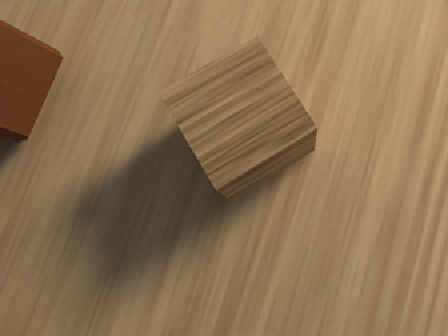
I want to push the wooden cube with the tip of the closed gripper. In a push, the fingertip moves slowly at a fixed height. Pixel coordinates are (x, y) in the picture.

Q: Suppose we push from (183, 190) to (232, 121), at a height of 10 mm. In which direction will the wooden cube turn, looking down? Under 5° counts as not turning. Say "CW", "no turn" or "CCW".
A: CW

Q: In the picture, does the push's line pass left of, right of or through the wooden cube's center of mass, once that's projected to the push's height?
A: Left of it

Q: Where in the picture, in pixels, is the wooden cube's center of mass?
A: (243, 124)
